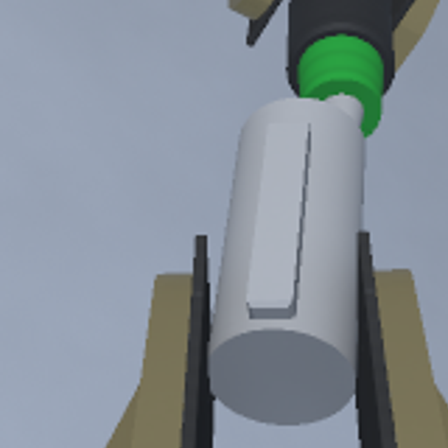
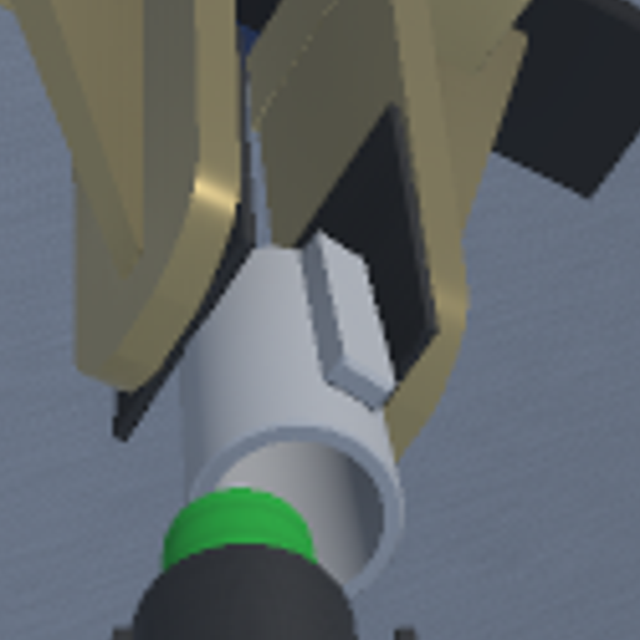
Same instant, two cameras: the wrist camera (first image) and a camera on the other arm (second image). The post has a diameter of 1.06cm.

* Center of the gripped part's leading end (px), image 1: [302, 145]
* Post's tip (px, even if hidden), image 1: [341, 142]
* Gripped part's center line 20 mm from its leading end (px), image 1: [290, 271]
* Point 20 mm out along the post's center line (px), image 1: [343, 254]
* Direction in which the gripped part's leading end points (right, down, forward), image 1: [0.10, -0.67, 0.74]
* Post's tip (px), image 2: [234, 502]
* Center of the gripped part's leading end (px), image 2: [295, 521]
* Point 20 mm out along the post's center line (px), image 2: [225, 359]
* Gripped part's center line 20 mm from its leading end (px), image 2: [279, 403]
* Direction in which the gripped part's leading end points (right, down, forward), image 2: [0.04, 0.43, -0.90]
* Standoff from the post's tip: 1 mm
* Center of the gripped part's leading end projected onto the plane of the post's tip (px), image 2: [296, 528]
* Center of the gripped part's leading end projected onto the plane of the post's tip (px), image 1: [302, 140]
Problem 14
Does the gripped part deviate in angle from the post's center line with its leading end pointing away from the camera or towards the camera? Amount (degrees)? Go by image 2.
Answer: 6° towards
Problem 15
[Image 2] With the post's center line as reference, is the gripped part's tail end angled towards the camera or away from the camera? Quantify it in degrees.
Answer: 6° away
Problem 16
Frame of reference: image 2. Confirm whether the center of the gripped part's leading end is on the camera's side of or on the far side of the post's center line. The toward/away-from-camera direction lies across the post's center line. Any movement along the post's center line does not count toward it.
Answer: Far side
